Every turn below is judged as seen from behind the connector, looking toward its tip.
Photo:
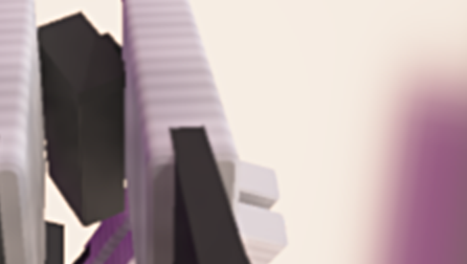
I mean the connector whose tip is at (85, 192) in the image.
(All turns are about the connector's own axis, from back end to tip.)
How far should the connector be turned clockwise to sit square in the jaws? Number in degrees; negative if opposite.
26

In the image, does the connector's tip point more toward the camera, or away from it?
away

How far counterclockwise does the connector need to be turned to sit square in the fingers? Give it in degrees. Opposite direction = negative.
-26
